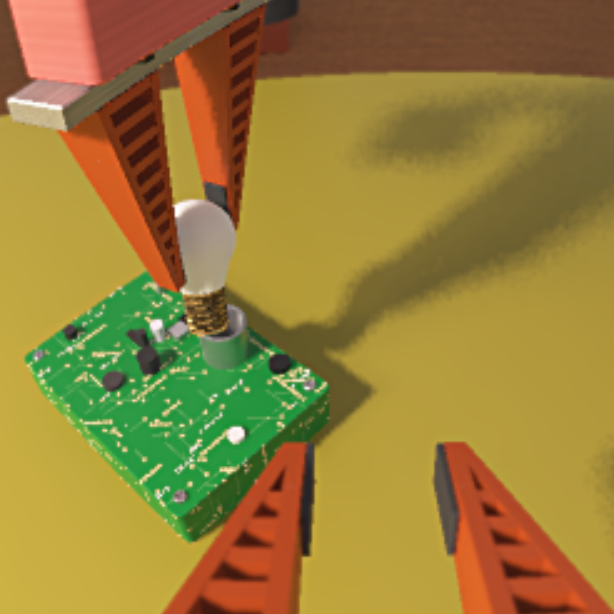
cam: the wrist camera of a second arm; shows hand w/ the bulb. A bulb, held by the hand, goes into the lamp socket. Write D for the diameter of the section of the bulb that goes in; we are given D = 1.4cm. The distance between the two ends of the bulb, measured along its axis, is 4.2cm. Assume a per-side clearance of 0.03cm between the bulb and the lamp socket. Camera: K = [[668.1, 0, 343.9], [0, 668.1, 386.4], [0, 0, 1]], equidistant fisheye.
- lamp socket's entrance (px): [221, 322]
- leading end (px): [208, 327]
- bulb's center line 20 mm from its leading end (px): [199, 268]
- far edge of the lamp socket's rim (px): [218, 308]
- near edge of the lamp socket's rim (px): [224, 337]
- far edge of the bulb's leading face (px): [207, 320]
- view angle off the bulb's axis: 68°
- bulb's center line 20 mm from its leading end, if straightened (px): [199, 282]
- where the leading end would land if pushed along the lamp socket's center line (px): [213, 350]
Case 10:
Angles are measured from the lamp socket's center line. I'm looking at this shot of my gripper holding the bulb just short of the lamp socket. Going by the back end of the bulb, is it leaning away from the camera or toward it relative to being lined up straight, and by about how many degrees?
Away from the camera, 24°
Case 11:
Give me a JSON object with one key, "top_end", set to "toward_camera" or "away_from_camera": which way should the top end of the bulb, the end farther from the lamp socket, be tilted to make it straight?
{"top_end": "toward_camera"}
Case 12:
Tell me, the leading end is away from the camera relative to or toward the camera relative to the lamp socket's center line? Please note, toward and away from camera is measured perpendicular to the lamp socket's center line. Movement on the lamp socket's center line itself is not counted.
toward
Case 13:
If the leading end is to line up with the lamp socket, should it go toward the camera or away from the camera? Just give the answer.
away
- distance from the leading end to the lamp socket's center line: 13 mm
